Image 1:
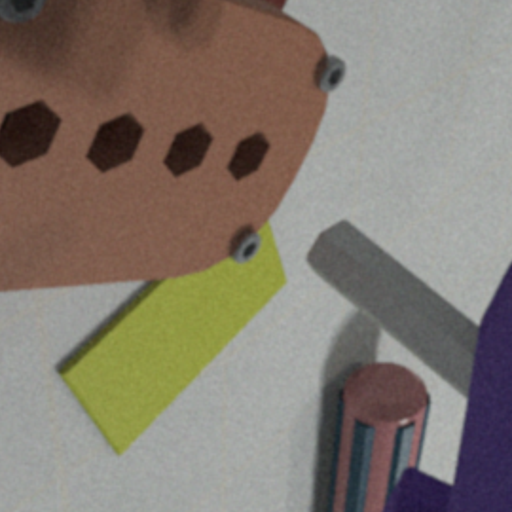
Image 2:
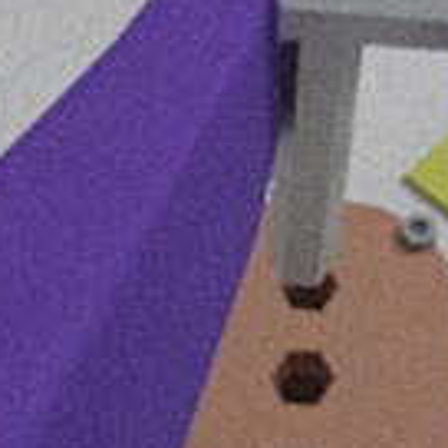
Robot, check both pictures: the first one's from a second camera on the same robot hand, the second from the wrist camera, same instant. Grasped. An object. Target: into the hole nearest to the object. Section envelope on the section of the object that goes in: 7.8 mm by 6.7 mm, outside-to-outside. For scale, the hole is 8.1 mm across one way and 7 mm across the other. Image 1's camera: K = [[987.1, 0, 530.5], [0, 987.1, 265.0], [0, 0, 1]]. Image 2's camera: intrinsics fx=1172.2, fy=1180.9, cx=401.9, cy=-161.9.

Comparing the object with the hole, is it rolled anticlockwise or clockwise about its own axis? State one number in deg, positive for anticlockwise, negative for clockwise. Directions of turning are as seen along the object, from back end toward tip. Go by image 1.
0
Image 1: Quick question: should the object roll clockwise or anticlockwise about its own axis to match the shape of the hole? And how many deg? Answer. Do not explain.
0 degrees
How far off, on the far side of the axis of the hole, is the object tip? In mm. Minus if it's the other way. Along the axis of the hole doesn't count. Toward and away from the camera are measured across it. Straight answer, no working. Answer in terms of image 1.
1.1
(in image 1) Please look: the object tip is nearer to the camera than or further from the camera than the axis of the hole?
Further
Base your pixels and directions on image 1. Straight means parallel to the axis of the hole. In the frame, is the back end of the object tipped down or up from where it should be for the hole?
down
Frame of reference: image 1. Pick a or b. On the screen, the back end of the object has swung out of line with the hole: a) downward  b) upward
a
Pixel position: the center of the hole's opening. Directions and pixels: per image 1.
(188, 150)
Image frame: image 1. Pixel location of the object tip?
(326, 243)
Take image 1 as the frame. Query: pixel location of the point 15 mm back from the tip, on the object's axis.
(419, 319)
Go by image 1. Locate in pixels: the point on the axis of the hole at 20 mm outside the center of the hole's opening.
(307, 233)
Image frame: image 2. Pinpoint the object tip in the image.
(301, 259)
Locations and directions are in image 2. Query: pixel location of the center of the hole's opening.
(302, 377)
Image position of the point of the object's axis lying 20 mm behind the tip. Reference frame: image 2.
(312, 142)
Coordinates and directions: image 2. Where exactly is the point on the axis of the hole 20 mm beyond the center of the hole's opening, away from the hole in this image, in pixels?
(300, 281)
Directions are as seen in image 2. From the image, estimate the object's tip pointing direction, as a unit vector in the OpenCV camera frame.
[-0.11, 0.80, 0.60]
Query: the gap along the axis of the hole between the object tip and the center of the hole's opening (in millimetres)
22.2
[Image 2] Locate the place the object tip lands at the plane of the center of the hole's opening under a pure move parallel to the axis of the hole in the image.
(303, 367)
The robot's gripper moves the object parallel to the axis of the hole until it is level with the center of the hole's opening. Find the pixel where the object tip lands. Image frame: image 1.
(195, 150)
